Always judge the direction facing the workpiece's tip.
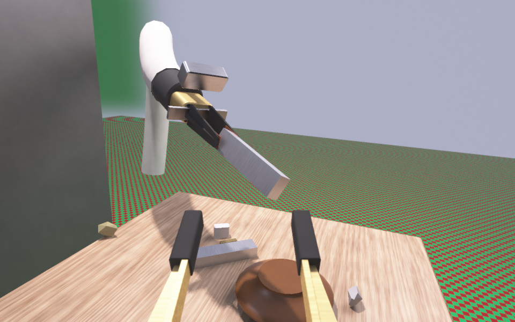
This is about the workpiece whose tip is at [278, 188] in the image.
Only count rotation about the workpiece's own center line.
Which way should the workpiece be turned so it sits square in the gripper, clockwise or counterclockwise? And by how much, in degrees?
Counterclockwise, 23°
